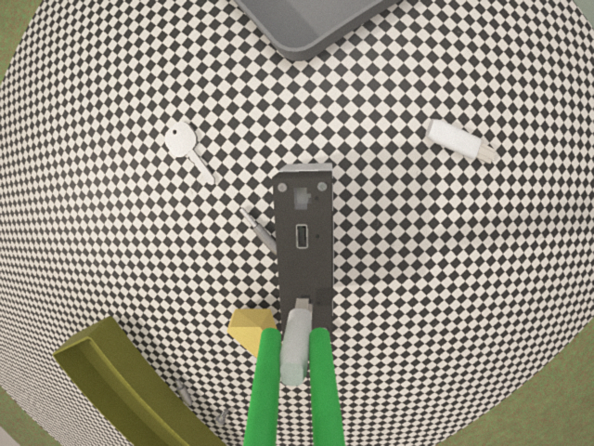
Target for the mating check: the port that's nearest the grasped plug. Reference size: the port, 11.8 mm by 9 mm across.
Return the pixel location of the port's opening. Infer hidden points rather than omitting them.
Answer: (304, 303)

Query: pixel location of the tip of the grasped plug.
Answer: (302, 307)

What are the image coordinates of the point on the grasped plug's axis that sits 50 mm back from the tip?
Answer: (293, 365)

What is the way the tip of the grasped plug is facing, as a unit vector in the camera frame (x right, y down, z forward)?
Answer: [0.10, -0.28, 0.96]

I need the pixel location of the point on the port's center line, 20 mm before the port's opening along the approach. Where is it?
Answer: (301, 321)

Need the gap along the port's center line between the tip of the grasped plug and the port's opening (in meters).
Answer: 0.0090 m

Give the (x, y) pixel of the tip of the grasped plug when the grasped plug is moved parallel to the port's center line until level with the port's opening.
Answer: (303, 299)

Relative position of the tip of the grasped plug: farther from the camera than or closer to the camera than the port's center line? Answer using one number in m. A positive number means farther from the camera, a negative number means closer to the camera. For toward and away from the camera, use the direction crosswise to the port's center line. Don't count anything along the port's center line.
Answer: -0.0027
